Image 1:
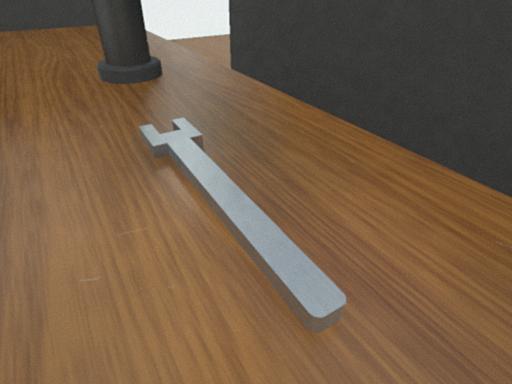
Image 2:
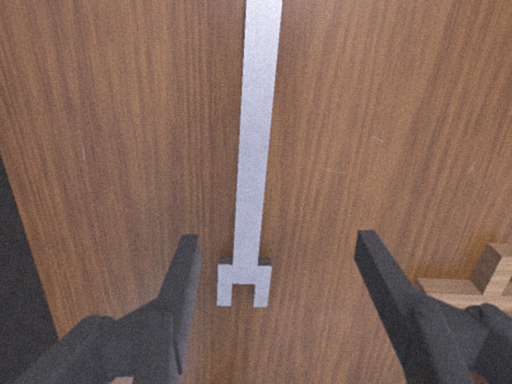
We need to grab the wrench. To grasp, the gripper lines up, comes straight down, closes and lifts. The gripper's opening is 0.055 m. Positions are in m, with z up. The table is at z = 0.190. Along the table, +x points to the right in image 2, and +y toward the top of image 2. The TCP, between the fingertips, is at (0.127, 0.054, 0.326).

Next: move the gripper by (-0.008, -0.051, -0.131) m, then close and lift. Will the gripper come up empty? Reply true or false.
false

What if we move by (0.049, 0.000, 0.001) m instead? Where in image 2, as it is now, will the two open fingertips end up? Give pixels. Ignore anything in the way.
(340, 248) and (493, 244)

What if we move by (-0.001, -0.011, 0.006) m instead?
(198, 286) and (354, 282)
